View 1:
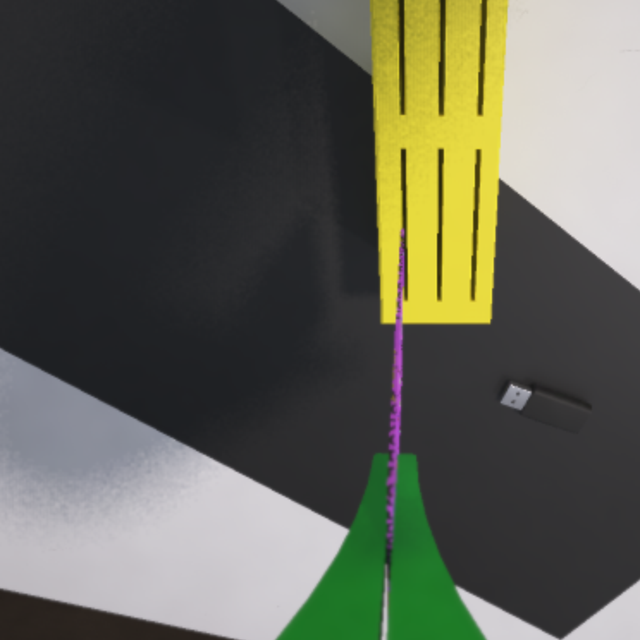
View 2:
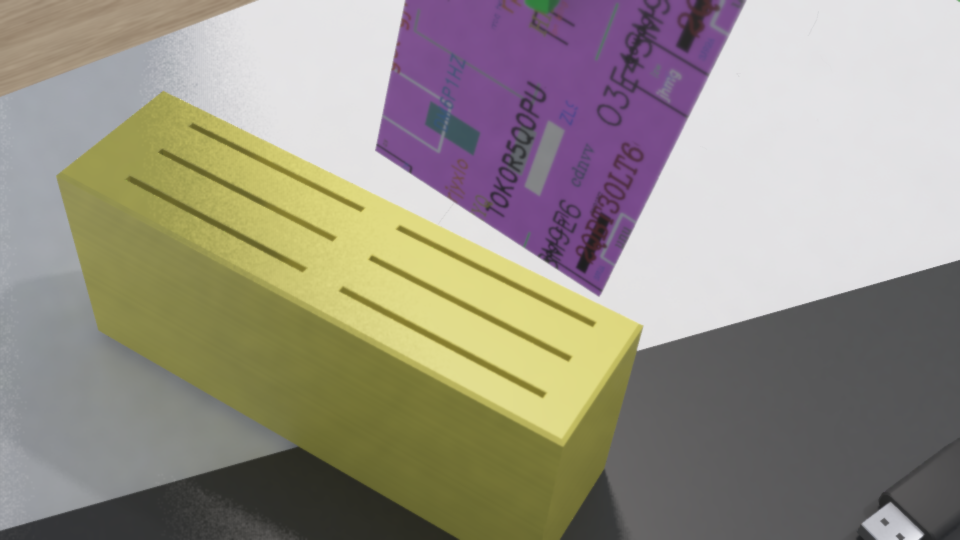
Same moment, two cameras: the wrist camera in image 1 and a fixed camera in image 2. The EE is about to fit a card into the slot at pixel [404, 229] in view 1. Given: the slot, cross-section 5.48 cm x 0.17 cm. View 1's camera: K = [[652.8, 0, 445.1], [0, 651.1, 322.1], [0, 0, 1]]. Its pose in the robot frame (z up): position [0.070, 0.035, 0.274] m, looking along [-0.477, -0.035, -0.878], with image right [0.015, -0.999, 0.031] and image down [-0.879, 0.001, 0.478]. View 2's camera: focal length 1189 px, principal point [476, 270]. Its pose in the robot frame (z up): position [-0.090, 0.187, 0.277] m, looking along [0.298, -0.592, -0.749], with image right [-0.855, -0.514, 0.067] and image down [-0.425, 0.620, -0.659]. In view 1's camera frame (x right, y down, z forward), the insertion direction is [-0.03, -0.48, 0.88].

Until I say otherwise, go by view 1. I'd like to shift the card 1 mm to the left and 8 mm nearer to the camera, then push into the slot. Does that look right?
No. Tilt the card's back end 9° nearer to the camera, pivoting on its tip. Then make that move, and push it straight in.
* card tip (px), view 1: [401, 311]
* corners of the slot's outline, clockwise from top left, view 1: [400, 150], [405, 150], [407, 300], [403, 300]
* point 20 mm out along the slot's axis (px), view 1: [402, 252]
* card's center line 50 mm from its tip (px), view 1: [395, 443]
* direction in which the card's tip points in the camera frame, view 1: [-0.03, -0.61, 0.79]
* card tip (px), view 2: [485, 221]
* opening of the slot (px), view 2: [439, 340]
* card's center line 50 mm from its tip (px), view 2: [547, 33]
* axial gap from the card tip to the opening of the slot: 44 mm
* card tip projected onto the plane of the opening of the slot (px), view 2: [471, 356]
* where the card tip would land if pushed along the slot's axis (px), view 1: [404, 252]

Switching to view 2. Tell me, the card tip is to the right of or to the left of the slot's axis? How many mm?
right, 7 mm

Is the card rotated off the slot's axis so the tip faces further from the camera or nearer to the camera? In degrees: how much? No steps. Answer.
further, 4°

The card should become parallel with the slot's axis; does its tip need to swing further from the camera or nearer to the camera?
nearer
